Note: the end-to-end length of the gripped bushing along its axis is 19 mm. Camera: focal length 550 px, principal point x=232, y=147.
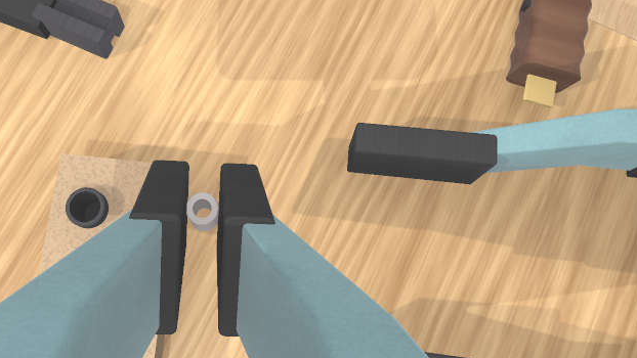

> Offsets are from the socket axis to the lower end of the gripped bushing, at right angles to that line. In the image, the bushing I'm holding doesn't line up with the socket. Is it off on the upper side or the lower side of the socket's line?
lower
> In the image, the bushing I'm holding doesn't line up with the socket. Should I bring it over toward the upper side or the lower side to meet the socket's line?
upper
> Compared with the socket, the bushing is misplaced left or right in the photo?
Right
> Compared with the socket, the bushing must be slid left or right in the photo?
Left
